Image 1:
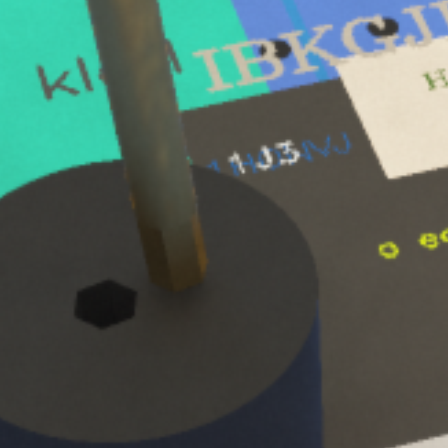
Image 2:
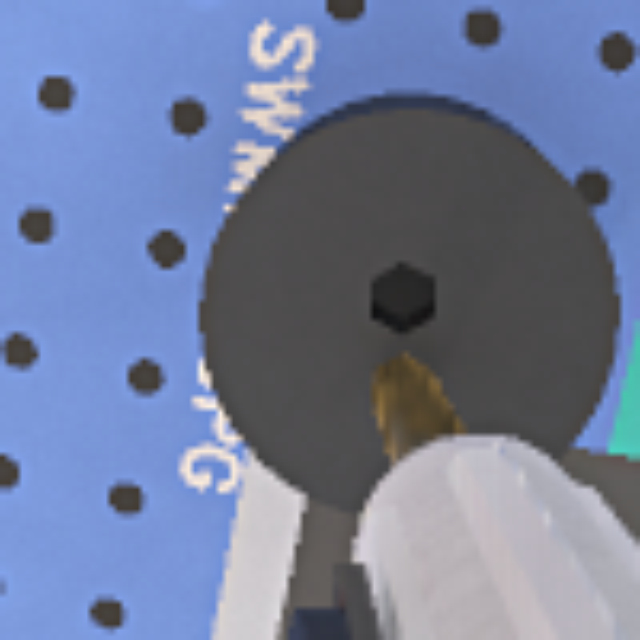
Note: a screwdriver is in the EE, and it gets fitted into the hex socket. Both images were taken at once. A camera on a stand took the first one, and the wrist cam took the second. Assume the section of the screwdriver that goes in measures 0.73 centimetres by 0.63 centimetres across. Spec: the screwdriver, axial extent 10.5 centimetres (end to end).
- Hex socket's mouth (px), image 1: (105, 304)
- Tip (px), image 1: (179, 274)
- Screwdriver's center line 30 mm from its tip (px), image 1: (134, 60)
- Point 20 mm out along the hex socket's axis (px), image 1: (84, 174)
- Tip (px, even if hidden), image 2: (401, 385)
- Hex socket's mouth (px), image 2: (403, 298)
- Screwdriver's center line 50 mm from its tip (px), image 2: (464, 527)
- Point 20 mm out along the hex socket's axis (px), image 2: (404, 340)
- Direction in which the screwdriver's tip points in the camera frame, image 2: [0.07, -0.07, 0.99]
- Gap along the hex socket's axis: 0 mm
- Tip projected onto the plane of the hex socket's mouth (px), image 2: (401, 384)
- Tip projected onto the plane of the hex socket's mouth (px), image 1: (179, 277)
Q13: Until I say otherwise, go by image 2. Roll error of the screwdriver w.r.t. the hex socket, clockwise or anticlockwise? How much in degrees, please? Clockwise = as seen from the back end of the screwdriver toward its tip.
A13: Clockwise, 3°
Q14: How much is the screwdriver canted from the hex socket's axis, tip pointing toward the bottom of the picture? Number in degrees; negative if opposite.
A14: 3
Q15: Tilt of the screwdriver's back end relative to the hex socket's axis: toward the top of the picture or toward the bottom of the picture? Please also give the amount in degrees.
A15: Up, 3°
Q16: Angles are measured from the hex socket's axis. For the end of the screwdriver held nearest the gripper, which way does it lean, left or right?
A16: right
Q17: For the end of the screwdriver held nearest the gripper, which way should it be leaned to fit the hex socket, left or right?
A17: left
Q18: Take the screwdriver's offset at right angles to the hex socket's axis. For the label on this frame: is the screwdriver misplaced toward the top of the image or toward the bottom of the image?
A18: Bottom
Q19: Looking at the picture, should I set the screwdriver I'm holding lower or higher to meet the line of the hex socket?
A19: higher
